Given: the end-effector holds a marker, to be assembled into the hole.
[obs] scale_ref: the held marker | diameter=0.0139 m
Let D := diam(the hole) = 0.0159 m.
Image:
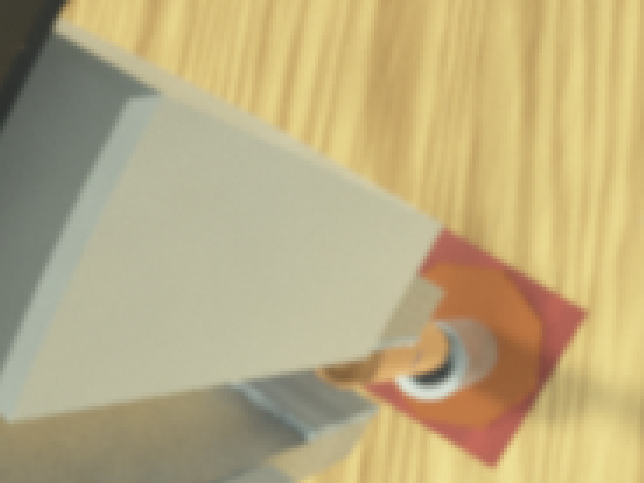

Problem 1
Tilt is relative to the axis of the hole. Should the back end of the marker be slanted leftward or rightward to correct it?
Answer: It should be slanted leftward.
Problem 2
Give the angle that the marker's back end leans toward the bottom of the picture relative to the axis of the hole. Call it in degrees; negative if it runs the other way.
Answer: -2
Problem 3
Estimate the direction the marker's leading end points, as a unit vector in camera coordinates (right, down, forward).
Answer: [0.10, 0.04, 0.99]
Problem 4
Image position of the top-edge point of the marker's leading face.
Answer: [429, 325]
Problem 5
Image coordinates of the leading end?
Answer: [428, 345]
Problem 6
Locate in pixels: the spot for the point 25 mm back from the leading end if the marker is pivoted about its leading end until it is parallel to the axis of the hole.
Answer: [407, 349]
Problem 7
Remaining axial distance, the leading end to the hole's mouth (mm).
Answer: Hard to tell from nearly end-on: roughly 0 to 17 mm. A side view would help.
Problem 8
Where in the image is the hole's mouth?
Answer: [427, 360]
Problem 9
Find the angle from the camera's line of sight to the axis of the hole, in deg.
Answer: 14
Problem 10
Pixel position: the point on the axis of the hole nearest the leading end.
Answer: [419, 362]
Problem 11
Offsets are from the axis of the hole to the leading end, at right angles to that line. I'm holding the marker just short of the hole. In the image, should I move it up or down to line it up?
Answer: down
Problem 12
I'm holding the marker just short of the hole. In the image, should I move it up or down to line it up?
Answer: down
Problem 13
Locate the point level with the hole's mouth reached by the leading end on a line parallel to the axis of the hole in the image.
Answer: [436, 344]
